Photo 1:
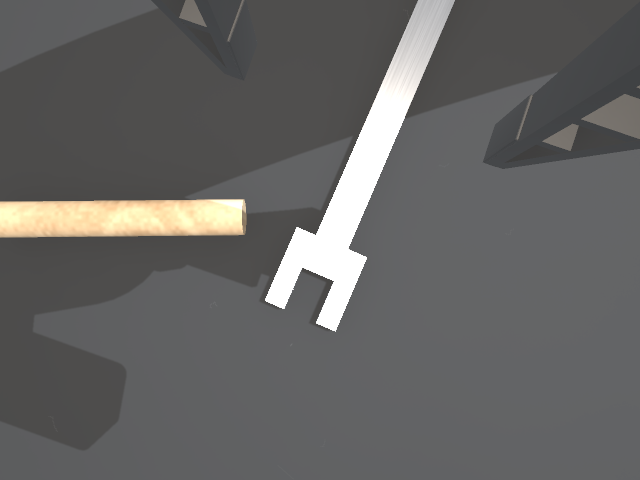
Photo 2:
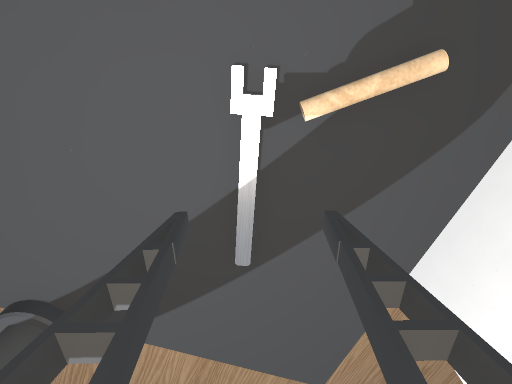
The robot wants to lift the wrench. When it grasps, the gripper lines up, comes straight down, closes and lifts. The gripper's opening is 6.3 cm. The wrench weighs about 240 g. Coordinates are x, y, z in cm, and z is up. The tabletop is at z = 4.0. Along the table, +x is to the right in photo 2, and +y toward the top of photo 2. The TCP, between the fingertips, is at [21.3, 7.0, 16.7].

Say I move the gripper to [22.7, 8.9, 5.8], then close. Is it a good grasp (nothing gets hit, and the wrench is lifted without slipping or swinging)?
No
